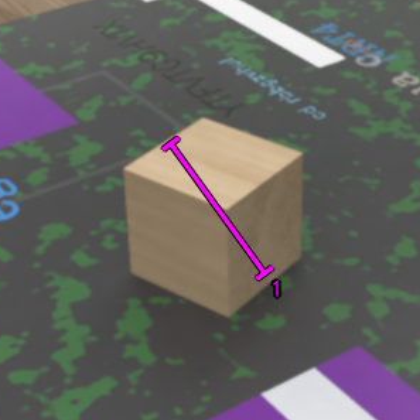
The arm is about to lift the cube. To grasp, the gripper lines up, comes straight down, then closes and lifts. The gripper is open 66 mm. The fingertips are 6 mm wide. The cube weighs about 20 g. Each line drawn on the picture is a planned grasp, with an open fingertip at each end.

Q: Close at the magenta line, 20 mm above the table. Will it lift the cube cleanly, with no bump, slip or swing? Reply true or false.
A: true
